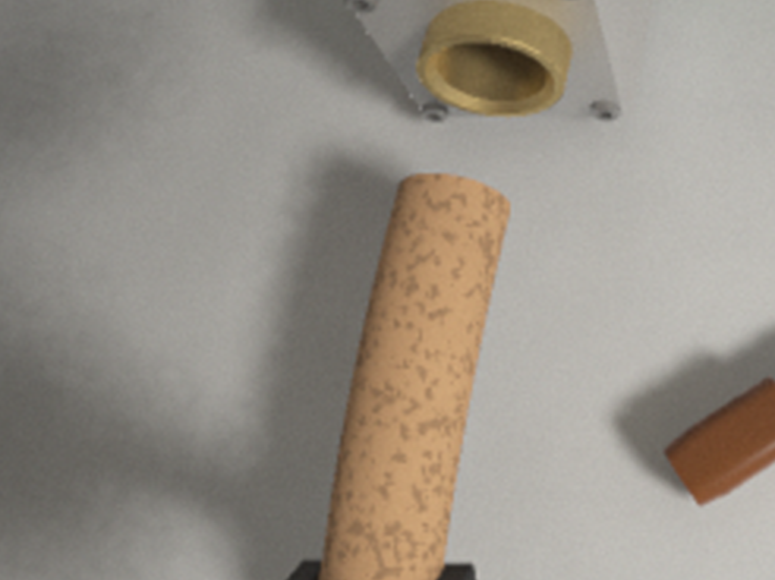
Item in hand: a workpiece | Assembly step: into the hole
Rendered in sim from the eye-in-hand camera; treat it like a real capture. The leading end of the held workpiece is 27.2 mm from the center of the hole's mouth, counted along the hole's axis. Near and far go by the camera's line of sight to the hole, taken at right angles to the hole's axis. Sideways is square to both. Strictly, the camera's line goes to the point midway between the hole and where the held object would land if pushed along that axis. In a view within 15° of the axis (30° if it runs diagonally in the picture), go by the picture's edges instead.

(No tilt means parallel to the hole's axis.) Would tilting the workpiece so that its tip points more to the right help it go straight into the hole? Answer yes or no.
no

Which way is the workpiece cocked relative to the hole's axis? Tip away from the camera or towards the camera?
towards

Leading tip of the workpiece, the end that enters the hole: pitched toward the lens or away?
Toward the lens

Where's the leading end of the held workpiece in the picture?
(454, 197)

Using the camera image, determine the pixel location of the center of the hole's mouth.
(489, 80)

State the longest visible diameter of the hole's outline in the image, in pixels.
112 px

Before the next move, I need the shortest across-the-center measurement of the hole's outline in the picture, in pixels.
59 px

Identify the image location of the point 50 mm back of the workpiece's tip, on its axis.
(399, 452)

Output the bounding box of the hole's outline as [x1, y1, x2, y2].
[434, 48, 545, 109]

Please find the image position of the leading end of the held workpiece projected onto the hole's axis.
(462, 196)

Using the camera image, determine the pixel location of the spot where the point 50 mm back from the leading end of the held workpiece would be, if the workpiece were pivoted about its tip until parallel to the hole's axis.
(411, 453)

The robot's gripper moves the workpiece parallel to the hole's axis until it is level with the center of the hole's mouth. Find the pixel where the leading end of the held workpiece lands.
(482, 81)
